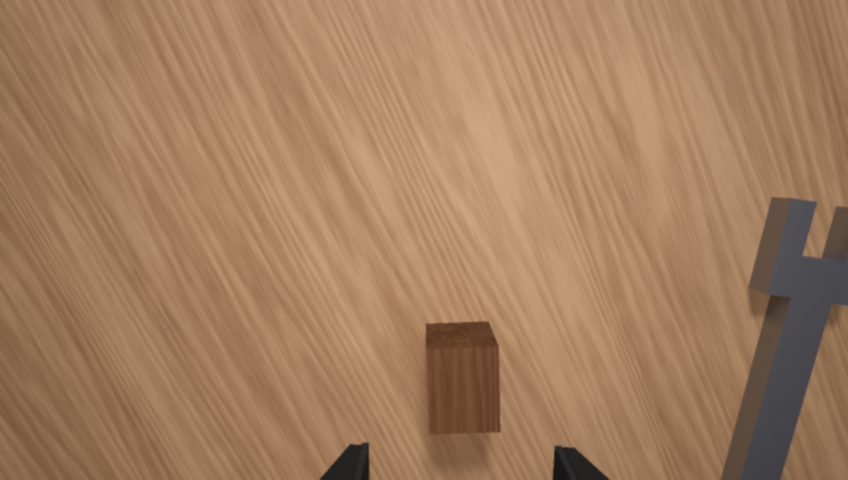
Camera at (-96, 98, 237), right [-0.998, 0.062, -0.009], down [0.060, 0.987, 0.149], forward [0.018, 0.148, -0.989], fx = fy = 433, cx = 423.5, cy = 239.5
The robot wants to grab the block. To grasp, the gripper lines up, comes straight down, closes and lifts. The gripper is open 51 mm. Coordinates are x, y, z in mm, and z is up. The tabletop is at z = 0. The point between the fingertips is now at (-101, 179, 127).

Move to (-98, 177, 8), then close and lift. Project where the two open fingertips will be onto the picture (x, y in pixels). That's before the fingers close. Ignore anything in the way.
(393, 319) and (485, 320)

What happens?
A finger hits the block on the way in.

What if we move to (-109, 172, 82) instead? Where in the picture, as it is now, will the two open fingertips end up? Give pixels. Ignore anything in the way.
(405, 369) and (540, 370)

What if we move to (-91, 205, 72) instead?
(369, 435) and (492, 436)

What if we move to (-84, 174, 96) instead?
(331, 398) and (478, 400)

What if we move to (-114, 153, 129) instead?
(409, 380) and (602, 382)

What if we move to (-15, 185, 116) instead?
(100, 473) and (264, 476)

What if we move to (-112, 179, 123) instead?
(411, 454) and (588, 457)
